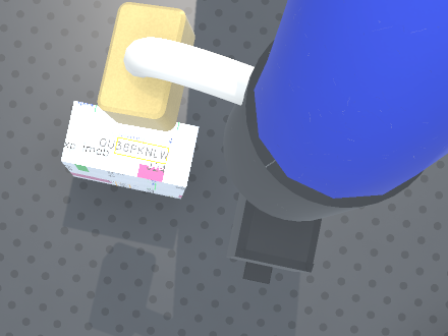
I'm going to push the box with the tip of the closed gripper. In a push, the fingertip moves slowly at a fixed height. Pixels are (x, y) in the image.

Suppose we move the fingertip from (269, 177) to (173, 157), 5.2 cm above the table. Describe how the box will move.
It slides along with almost no turn.
